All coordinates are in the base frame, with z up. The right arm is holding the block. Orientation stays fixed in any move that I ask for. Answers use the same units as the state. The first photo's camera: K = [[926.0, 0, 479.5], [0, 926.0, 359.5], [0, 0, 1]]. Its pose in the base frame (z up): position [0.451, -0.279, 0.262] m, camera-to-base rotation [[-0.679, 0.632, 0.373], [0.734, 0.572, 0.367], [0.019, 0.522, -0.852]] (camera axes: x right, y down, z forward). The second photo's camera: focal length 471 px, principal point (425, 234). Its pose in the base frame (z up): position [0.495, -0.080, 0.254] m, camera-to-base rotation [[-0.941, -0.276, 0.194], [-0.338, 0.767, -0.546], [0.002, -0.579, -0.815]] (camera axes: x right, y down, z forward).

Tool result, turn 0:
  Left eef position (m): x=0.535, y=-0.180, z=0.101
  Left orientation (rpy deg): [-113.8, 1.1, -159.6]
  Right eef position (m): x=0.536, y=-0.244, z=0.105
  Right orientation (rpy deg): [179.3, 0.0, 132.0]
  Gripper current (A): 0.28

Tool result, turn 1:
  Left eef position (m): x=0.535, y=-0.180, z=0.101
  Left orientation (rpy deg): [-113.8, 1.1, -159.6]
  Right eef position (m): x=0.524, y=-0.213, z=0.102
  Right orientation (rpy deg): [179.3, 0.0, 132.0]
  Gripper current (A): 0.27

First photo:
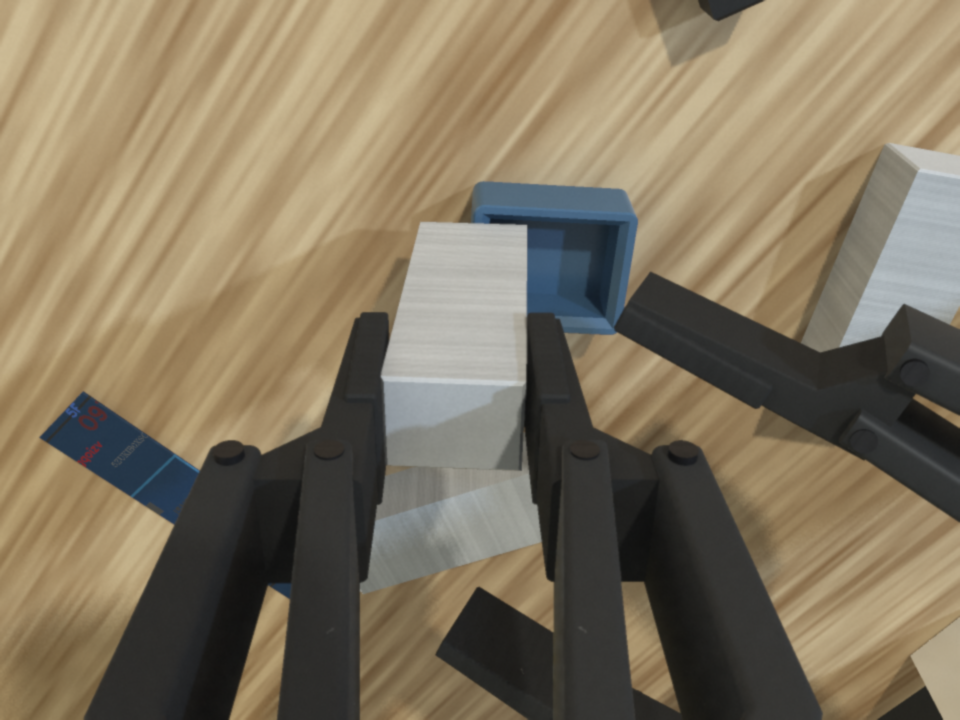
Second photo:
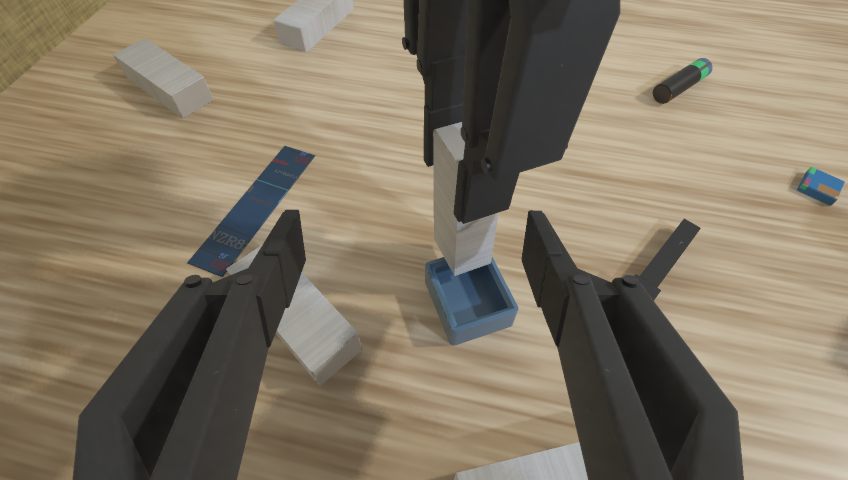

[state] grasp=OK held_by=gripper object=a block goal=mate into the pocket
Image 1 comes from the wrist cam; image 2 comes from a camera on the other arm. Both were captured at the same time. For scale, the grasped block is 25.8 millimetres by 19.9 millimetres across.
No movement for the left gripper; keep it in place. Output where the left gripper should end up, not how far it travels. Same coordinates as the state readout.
x=0.535, y=-0.180, z=0.101
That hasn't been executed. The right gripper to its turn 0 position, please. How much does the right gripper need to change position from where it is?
x=0.012, y=-0.031, z=0.003
